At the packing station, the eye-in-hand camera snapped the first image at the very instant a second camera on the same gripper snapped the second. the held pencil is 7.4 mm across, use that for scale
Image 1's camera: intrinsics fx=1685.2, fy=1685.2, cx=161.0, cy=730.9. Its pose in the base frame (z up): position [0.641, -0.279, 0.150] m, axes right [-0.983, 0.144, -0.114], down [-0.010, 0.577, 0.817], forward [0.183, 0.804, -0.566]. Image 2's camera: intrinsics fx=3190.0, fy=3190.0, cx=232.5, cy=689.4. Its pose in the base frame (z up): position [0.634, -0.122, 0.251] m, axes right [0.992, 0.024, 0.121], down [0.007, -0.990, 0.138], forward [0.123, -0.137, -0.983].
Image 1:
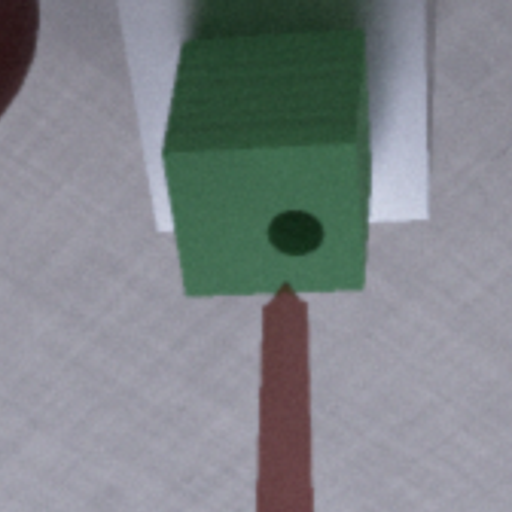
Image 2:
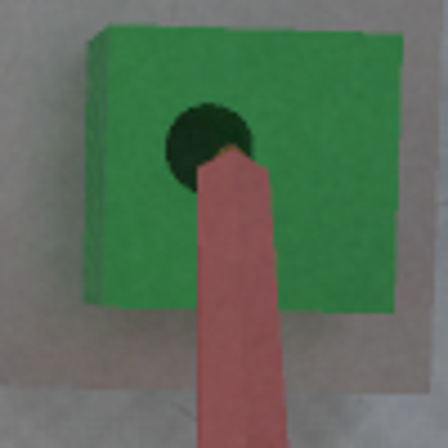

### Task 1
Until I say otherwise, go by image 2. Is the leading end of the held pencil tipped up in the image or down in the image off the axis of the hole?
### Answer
up
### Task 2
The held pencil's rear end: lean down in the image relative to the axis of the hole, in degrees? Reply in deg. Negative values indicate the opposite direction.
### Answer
19
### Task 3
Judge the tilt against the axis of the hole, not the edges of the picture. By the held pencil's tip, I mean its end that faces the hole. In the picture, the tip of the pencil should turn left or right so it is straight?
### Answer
left
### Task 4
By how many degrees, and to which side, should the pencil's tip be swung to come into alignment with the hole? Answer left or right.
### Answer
6 degrees, left
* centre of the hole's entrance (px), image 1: (295,233)
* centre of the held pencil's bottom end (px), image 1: (285,284)
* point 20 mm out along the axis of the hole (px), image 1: (286,322)
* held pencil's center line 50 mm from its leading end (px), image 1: (285,430)
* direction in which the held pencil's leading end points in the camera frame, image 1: [0.06, -0.58, 0.81]
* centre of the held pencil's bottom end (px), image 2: (230,146)
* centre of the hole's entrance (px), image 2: (209,149)
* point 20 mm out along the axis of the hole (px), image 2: (234,143)
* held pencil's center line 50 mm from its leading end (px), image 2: (237,335)
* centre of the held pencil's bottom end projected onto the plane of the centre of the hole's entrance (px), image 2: (216,149)
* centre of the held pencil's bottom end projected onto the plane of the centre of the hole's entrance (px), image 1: (291,233)
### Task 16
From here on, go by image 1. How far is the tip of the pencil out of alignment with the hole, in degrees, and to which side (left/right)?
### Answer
2 degrees, left
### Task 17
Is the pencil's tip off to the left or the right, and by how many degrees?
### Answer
The left, 2°
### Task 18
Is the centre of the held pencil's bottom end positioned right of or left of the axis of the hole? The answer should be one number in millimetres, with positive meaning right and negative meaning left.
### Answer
-0.7
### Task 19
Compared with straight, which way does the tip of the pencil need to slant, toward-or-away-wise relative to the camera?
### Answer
Toward the camera
